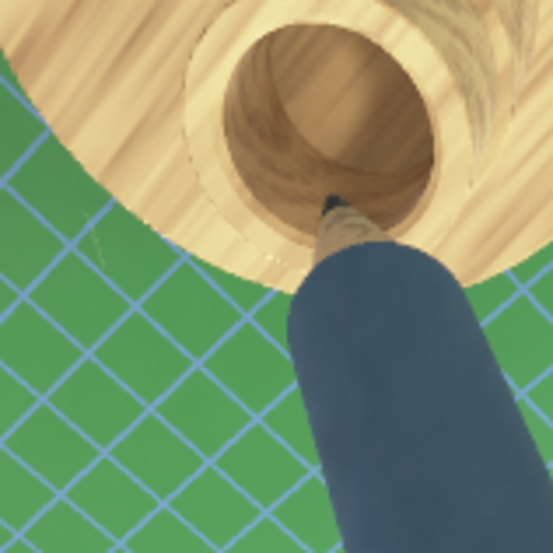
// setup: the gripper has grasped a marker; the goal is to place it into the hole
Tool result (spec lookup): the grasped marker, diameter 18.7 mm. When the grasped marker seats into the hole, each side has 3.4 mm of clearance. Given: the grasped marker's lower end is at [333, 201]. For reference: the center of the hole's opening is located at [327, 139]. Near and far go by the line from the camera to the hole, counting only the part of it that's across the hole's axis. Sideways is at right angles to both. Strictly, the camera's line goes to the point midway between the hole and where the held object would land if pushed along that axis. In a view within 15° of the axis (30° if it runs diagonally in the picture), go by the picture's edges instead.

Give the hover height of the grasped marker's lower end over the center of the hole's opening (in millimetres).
15.4 mm
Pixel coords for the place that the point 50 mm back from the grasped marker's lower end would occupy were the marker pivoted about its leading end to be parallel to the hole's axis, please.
[229, 386]
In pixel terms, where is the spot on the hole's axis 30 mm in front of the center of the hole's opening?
[273, 225]
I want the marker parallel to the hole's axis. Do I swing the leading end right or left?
Right
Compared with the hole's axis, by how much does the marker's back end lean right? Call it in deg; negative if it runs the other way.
17
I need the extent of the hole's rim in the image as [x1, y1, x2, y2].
[220, 25, 432, 243]
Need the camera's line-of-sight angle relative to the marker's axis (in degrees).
22°
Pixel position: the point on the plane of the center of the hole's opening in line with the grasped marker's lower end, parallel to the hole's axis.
[357, 159]
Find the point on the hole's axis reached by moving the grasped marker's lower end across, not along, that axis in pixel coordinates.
[301, 180]
